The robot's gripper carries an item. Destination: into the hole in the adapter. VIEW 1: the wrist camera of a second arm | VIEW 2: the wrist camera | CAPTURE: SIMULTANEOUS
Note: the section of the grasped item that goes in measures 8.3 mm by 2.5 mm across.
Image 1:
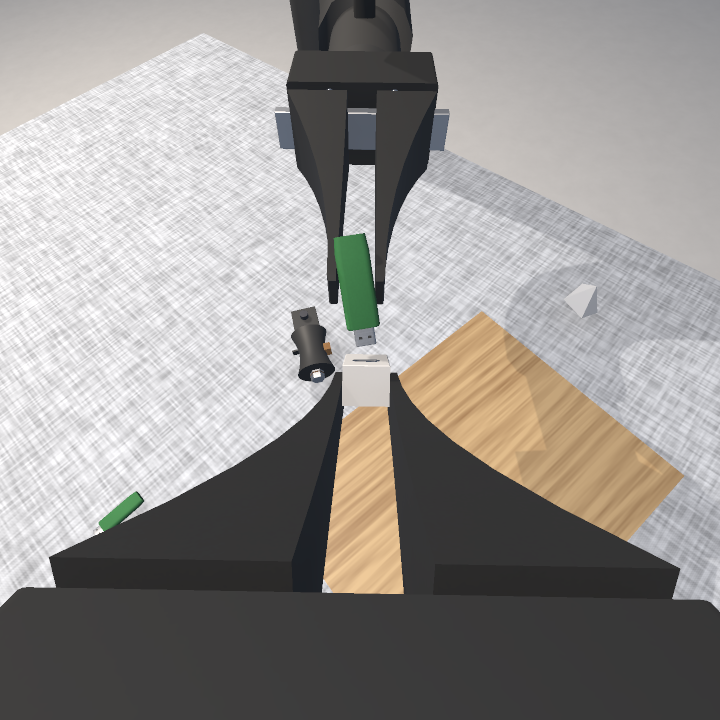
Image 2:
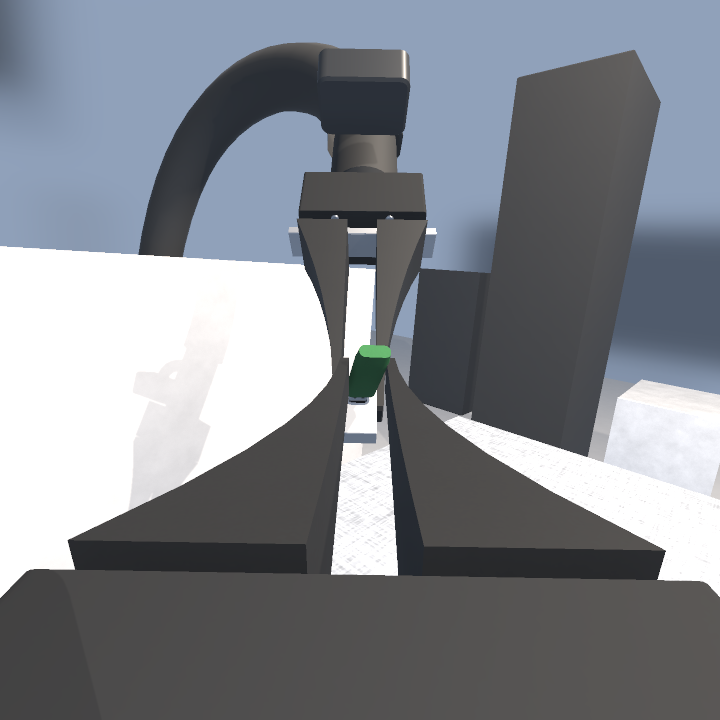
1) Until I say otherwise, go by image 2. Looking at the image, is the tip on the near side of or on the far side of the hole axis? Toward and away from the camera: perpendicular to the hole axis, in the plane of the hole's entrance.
near side
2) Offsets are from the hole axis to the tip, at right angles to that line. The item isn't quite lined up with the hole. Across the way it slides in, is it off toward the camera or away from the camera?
toward
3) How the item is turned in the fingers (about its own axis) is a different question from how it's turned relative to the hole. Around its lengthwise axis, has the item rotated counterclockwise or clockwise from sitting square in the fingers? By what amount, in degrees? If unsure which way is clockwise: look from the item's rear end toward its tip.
counterclockwise, 4°
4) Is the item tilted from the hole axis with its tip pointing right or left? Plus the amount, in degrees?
left, 10°
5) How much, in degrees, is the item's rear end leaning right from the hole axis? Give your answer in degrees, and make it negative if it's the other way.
10
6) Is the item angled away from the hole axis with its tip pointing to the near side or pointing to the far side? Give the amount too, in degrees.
near side, 2°
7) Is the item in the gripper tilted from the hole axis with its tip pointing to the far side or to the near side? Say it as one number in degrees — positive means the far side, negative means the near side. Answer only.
-2
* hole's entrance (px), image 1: (366, 360)
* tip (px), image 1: (366, 345)
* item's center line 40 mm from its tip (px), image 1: (350, 243)
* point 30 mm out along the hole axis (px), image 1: (367, 284)
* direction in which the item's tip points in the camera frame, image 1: [0.15, 0.96, 0.22]
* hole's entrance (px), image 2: (357, 399)
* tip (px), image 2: (357, 398)
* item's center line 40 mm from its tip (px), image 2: (373, 354)
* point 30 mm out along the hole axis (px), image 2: (356, 372)
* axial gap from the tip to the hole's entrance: 6 mm
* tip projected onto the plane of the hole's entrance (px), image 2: (357, 403)
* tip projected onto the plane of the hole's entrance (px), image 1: (366, 359)
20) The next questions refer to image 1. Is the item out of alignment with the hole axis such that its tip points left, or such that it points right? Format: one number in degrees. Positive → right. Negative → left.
10
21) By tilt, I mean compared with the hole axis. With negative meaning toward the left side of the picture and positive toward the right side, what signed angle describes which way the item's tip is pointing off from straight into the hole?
+10°
